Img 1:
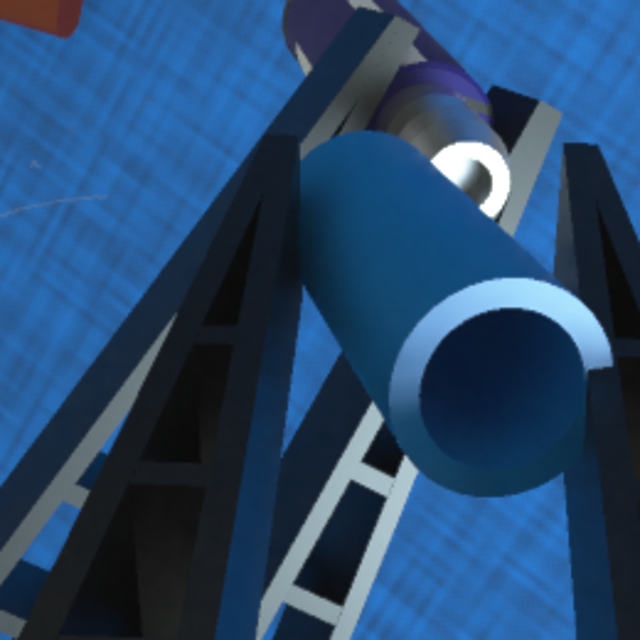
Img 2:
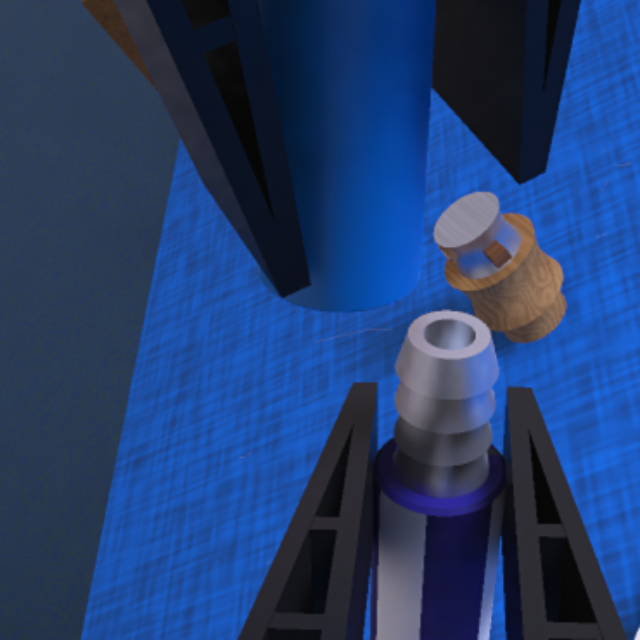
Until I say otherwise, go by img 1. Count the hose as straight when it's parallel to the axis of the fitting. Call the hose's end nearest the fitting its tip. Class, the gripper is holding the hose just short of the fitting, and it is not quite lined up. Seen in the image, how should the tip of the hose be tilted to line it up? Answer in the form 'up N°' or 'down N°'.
up 3°
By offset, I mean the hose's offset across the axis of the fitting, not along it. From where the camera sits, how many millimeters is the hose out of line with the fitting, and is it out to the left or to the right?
12.2 mm, to the left
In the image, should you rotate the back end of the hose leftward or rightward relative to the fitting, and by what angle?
Leftward, 2°
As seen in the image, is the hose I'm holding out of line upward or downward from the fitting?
upward
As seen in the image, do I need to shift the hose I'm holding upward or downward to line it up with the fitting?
downward
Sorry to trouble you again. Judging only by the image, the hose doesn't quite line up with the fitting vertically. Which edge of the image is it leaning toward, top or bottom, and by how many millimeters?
Top, 1.3 mm
